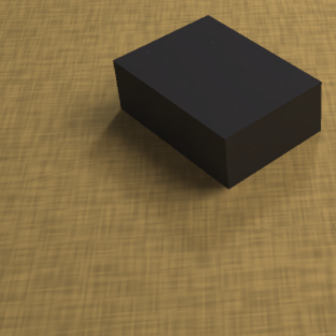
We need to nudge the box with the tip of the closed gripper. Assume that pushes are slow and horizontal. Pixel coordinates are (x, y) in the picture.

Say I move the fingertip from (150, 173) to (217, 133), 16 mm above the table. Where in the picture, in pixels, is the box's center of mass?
(217, 95)

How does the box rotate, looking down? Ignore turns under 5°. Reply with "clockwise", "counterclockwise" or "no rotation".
counterclockwise
